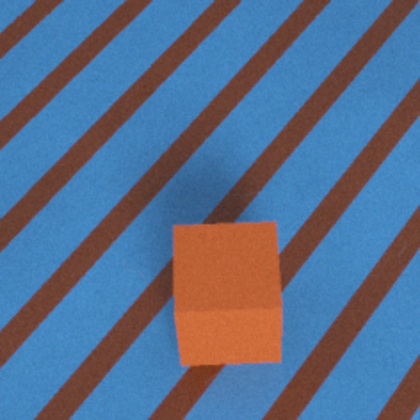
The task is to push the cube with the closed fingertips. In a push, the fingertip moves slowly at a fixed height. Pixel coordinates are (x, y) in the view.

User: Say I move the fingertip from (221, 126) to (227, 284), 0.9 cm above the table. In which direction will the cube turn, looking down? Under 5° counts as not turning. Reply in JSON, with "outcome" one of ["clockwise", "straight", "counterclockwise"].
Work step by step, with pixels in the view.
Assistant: In the view, it goes mostly down.
The center of mass is at (228, 294). Projected to the push's height, it's at (228, 304).
The push's line passes through the center of mass.
Pushing down, through the center of mass, slides it with almost no turn.
Answer: {"outcome": "straight"}
